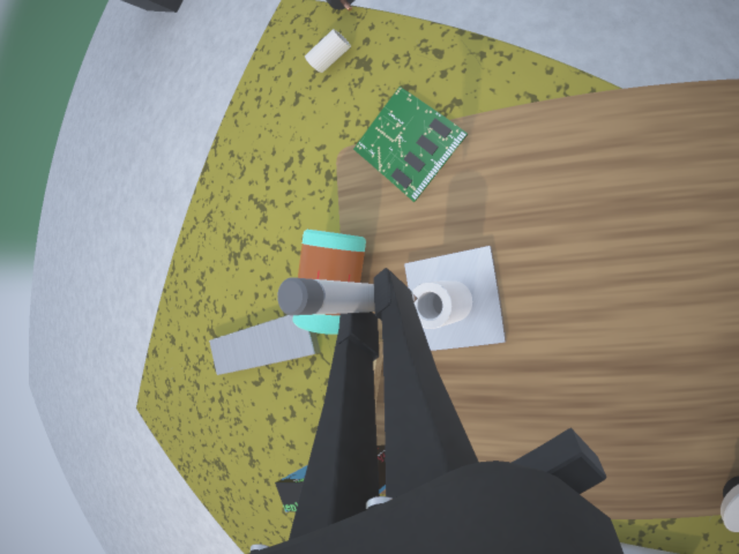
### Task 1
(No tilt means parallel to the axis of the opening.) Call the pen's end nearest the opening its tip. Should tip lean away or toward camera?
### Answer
toward
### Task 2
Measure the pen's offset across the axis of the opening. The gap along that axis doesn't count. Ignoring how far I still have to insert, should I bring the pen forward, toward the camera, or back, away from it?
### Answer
I should bring it forward.
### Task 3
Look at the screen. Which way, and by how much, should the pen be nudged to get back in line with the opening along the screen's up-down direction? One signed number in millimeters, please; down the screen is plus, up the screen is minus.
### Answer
+4.6 mm
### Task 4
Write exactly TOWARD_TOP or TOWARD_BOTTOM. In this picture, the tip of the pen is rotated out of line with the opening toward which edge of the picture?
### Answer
TOWARD_BOTTOM
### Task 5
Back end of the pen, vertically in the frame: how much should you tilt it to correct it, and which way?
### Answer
3°, down
